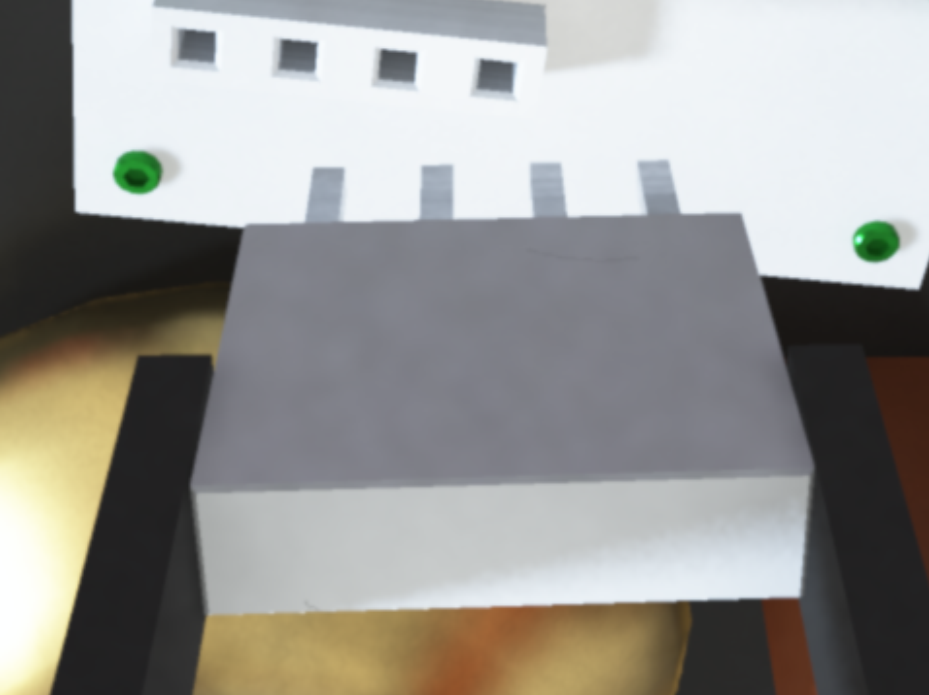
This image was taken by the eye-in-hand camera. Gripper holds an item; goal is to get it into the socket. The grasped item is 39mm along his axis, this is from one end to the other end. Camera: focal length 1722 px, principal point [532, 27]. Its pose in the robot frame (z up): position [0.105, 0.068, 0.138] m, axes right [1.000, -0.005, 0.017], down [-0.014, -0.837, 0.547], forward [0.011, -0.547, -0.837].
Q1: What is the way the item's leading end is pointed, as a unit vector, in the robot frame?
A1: [-0.02, -0.14, -0.99]

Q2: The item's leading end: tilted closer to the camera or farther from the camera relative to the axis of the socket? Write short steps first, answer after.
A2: Leading end at [491, 177]
30 mm back along its center line: [501, 436]
If it were straight, that would be at [490, 488]
The difference has a component of 48.9 px closer to the camera
At about 11.83 px/mm, that's 48.9 / 11.83 = 4.1 mm
Its back end leans asin(4.1 / 30) = 8° that way, so its leading end points farther from the camera
=> farther

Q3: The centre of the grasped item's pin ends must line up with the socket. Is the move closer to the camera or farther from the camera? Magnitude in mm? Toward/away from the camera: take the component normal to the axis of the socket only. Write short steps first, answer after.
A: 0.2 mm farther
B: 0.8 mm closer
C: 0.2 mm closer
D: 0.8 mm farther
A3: Leading end at [491, 177], socket at [347, 64]
Gap along the axis ≈ 12.5 mm
Pushed straight in, it lands at [492, 81]
Its miss has a component of 7.9 px farther from the camera
Scale that way ≈ 10.25 px/mm
Offset = 7.9 / 10.25 = 0.8 mm
=> B

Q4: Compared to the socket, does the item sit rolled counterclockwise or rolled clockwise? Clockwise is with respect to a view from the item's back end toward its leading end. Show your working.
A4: Across its leading end, its midline runs from [313, 181] to [668, 173]
Matched to the socket, that would run from [313, 160] to [666, 193]
So it's rolled about 8° counterclockwise
=> counterclockwise

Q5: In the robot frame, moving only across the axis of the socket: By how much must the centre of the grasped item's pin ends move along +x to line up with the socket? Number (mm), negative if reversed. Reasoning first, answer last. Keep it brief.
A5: Move right ≈ -11.6 mm, along [1.00, -0.10, 0.00]
Move farther from the camera ≈ -0.8 mm, along [-0.10, -1.00, 0.00]
x: -11.6 × 1.0 + -0.8 × -0.1 = -11.5 mm
=> -11.5

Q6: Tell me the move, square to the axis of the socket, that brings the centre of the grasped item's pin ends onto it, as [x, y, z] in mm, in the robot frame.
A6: [-11.5, 1.9, 0.0]

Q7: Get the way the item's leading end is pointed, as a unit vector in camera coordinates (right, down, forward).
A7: [-0.04, -0.43, 0.90]

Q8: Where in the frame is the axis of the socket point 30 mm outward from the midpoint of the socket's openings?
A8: [314, 324]

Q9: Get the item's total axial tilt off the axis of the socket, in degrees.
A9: 8
